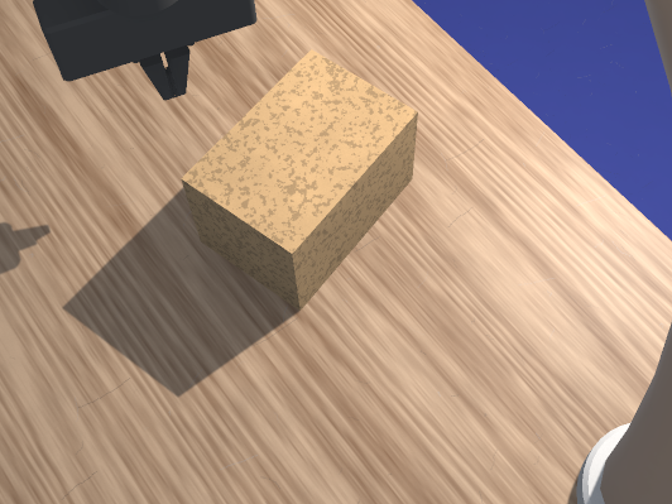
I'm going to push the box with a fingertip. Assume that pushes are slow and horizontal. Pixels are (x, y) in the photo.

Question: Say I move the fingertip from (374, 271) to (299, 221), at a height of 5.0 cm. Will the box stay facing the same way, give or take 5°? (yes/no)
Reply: no
